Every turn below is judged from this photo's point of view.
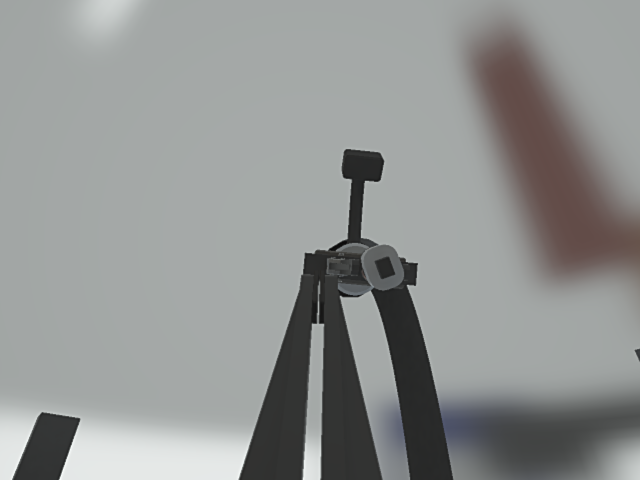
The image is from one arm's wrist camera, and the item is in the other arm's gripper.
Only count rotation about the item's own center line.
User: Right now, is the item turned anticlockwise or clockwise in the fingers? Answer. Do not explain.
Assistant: anticlockwise
